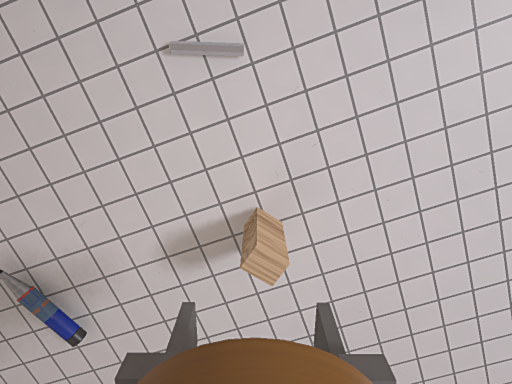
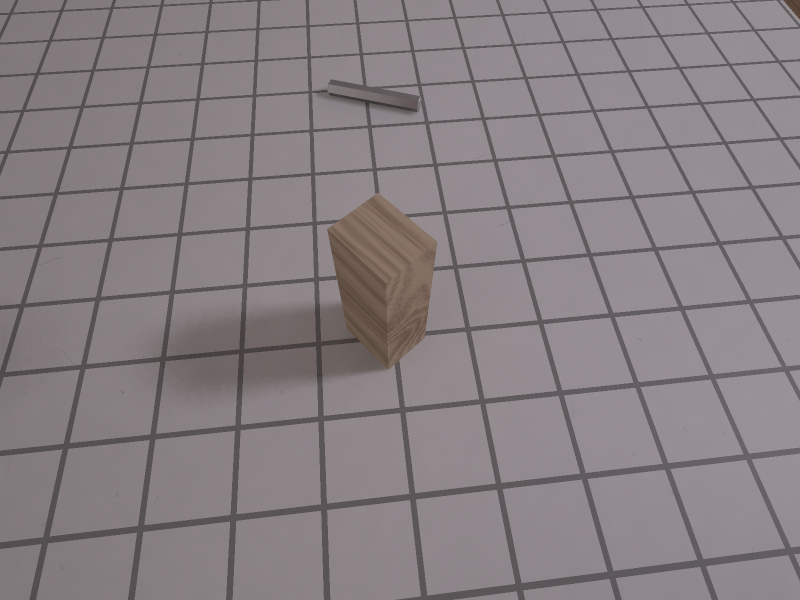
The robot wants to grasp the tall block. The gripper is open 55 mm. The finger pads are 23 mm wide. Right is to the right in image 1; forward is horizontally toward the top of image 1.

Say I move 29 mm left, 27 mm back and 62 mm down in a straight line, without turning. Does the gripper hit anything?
No
